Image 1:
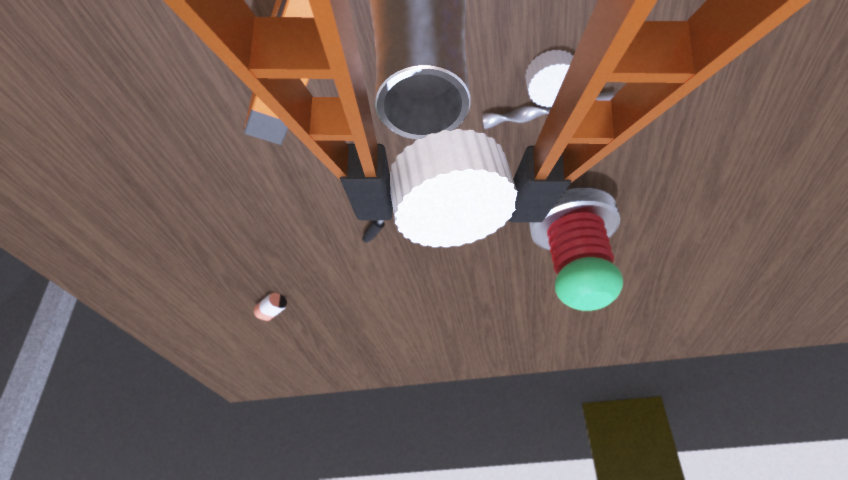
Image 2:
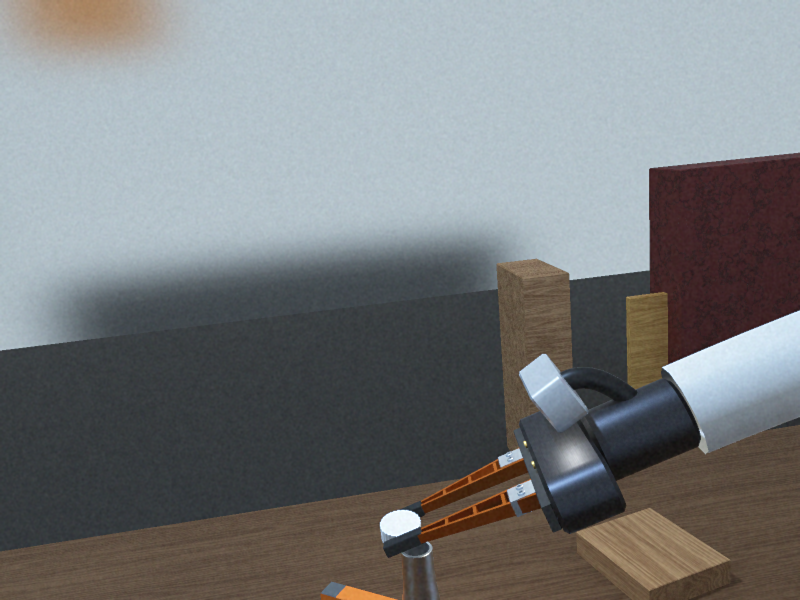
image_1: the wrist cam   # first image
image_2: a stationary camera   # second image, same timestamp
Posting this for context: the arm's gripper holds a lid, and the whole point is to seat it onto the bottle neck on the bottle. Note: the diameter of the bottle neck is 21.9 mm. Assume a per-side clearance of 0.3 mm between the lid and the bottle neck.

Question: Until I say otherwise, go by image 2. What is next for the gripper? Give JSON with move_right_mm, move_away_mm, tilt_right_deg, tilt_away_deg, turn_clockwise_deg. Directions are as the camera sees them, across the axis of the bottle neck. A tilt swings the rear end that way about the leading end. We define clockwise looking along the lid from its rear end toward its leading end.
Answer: {"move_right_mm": 9.0, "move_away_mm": 4.5, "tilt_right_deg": 1, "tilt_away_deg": 7, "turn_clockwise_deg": 0}

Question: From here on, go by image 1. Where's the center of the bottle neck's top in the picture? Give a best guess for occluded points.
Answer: [423, 106]

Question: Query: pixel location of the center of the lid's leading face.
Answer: [447, 172]

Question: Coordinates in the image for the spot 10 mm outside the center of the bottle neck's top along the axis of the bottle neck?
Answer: [424, 137]

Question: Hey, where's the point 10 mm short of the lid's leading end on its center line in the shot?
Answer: [455, 207]

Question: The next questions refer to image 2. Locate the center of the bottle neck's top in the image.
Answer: [416, 548]

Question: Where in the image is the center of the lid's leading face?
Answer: [401, 536]

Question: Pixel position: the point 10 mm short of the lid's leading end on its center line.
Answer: [400, 524]

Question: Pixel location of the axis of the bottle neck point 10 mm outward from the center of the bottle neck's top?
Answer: [415, 535]

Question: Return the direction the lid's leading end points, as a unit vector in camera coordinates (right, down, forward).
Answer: [0.10, 0.93, 0.35]

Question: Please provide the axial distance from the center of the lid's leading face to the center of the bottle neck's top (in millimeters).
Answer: 12.7

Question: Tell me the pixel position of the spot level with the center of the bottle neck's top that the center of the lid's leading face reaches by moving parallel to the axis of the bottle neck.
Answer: [403, 553]

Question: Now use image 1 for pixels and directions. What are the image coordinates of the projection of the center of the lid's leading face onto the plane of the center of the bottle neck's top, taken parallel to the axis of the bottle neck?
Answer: [444, 133]

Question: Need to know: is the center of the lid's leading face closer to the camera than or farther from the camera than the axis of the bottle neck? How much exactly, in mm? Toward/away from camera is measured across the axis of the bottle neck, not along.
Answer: 9.0 mm farther

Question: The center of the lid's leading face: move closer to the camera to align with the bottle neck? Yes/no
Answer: Yes

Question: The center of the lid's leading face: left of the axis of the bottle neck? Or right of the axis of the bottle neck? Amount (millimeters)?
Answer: 4.6 mm right
